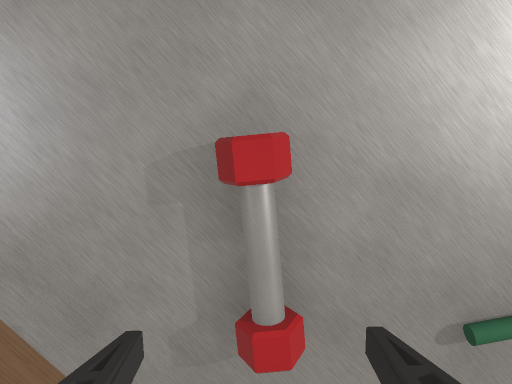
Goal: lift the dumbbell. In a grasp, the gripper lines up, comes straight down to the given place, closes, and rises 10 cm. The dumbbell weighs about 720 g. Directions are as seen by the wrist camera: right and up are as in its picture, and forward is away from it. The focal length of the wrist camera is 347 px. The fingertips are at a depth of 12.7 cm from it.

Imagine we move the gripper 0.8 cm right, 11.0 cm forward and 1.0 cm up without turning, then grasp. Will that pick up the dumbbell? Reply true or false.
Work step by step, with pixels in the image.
Open fingertips: (208, 258) and (327, 257)
Their height above the table: 3.0 cm
Way in: clear.
The fingers overlap it by 0.4 cm from their tips.
They meet a corner or a slope.
That's too steep for friction to hold.
Answer: false

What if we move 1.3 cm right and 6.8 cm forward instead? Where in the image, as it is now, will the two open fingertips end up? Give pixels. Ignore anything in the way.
(206, 290) and (350, 288)

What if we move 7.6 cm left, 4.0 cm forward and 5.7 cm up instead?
(11, 188) and (180, 186)
